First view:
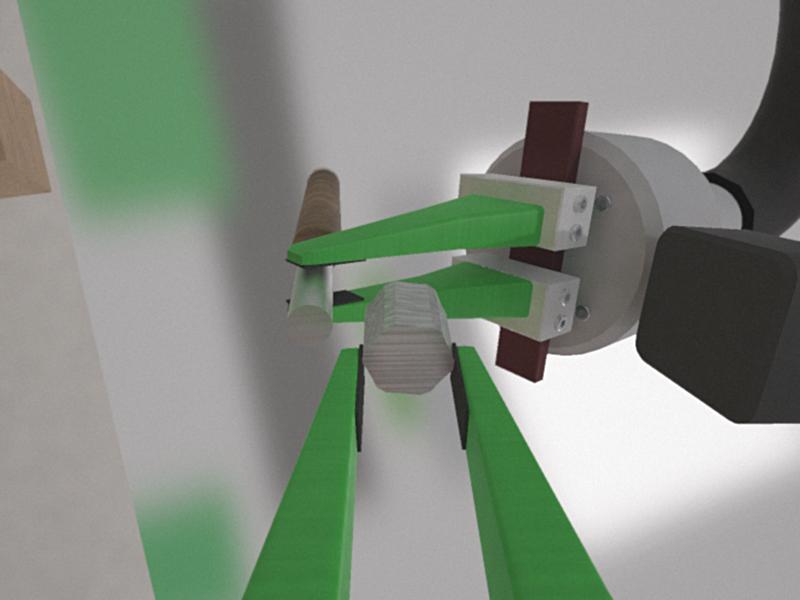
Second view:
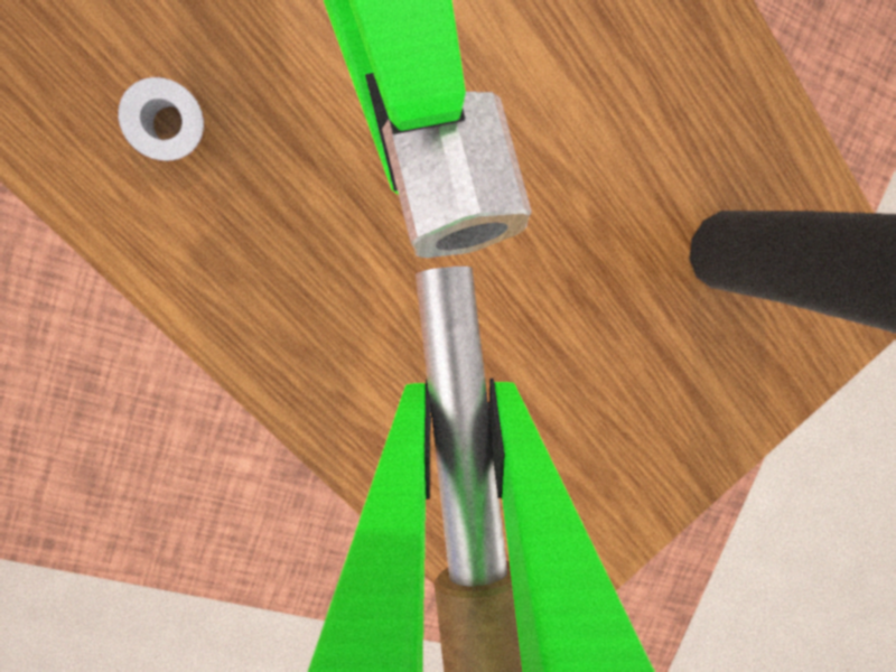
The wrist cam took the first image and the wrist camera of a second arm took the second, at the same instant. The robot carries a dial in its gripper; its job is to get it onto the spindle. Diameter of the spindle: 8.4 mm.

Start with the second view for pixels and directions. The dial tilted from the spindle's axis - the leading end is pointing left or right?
Right
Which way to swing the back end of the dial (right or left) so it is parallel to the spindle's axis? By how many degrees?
Right, 8°
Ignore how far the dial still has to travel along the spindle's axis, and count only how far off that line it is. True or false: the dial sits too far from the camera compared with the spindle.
False
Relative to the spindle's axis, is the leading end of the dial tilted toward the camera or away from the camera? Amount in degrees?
Toward, 4°
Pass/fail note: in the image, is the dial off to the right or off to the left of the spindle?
Off to the right
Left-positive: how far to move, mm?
4.1 mm
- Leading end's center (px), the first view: (405, 314)
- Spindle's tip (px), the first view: (309, 325)
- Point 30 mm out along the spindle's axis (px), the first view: (299, 427)
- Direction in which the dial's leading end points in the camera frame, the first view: [-0.03, -0.52, 0.85]
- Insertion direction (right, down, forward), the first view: [-0.12, -0.41, 0.91]
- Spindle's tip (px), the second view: (444, 271)
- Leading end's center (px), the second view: (471, 237)
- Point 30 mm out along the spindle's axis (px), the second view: (421, 70)
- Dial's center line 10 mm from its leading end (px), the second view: (450, 156)
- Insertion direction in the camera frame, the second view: [0.11, 0.99, -0.03]
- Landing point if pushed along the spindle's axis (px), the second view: (472, 247)
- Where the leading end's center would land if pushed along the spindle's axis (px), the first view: (404, 311)
